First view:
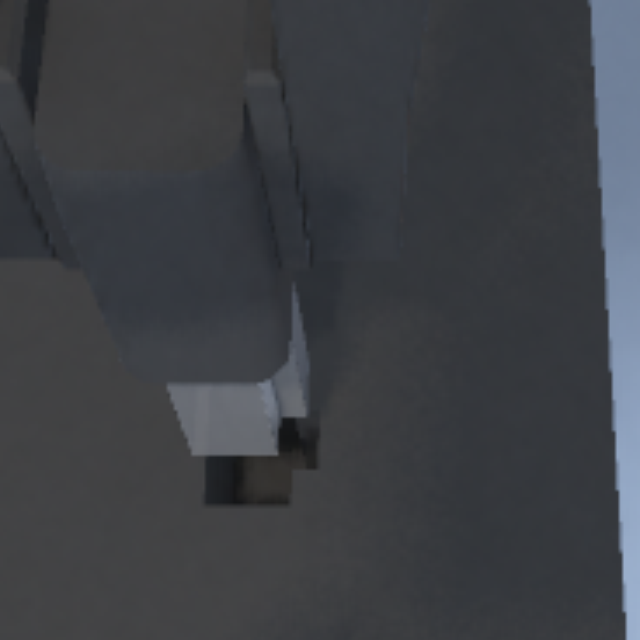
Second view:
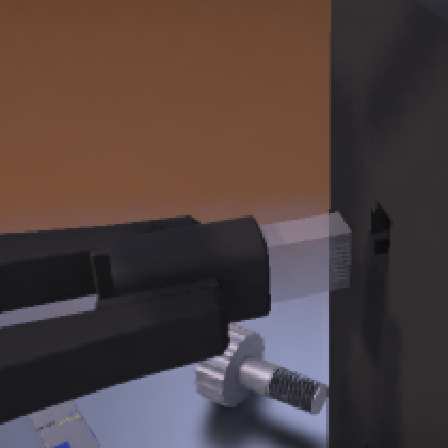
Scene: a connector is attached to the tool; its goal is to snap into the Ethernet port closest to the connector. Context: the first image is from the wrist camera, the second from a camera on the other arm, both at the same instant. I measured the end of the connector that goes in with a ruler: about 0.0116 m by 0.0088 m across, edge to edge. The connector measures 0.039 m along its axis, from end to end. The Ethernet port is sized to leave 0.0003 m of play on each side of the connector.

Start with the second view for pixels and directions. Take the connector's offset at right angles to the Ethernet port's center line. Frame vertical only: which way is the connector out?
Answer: Toward the bottom
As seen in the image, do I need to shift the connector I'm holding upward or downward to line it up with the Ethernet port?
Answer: upward
